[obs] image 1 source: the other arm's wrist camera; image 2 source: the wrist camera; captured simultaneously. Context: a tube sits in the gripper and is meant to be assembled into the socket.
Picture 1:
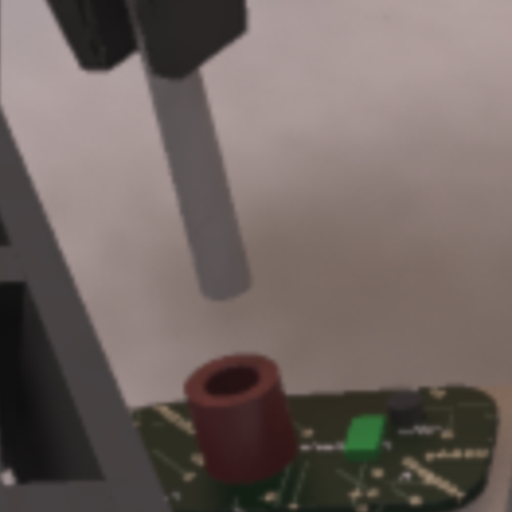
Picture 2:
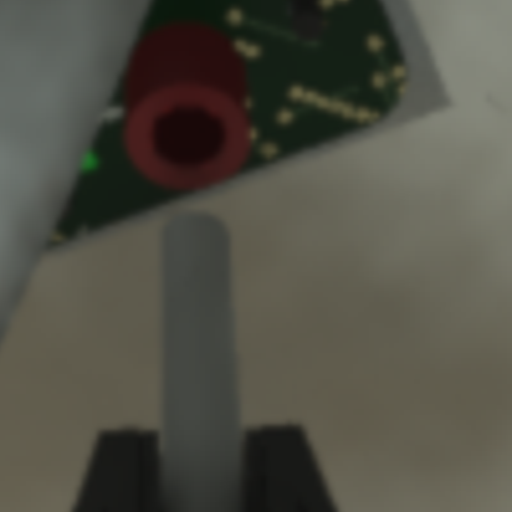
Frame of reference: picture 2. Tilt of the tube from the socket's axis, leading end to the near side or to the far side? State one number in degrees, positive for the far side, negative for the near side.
0
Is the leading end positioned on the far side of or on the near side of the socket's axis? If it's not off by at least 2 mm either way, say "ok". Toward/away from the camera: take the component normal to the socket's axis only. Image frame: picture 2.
Far side
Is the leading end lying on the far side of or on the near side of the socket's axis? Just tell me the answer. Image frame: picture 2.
Far side
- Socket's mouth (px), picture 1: (231, 379)
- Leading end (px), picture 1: (226, 287)
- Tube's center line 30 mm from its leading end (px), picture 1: (180, 101)
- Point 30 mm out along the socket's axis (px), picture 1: (184, 198)
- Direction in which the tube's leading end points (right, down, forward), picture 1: [0.25, 0.90, 0.36]
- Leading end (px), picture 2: (195, 239)
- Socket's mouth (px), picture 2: (188, 138)
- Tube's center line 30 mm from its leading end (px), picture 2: (201, 430)
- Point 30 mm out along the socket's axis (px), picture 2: (193, 309)
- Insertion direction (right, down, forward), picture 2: [-0.09, -0.71, 0.70]
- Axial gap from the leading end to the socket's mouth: 13 mm
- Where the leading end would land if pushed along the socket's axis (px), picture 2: (192, 169)
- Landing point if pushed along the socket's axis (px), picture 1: (246, 363)
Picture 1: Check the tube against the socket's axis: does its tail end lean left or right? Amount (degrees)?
0°
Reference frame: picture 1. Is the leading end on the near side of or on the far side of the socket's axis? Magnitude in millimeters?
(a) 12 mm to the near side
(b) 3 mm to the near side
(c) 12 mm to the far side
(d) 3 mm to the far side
d
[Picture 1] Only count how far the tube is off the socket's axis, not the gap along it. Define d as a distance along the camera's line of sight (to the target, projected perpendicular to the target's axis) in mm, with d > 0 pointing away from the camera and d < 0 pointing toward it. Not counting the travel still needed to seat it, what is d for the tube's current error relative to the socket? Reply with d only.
3
